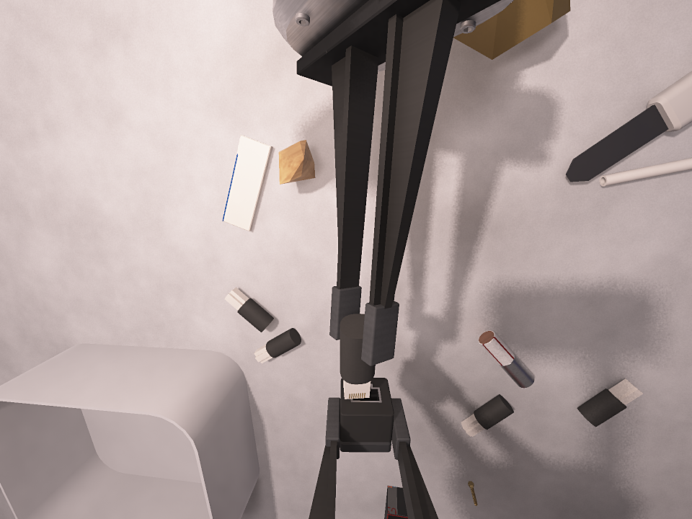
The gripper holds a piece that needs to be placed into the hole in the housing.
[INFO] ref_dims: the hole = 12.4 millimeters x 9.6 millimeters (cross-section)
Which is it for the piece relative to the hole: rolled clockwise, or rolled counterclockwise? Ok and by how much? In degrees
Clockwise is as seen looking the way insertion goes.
Counterclockwise, 4°
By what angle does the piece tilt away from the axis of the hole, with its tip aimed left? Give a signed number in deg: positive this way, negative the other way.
0
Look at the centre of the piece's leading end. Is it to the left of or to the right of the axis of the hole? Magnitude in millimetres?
Left, 4.5 mm
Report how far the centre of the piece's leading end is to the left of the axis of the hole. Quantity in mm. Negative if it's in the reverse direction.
4.5
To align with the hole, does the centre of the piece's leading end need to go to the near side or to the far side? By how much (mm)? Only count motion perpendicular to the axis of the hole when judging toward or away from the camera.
Far side, 0.5 mm
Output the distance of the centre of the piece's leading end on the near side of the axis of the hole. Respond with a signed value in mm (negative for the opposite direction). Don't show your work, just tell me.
0.5
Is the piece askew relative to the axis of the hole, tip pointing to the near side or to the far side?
Far side
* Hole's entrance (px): (365, 394)
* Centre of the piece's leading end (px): (356, 392)
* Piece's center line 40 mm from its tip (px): (358, 329)
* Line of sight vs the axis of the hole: 46°
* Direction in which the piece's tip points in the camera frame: [-0.01, 0.87, 0.50]
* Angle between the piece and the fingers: 19°
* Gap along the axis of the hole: 1.3 mm
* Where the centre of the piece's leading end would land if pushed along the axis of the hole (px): (356, 394)
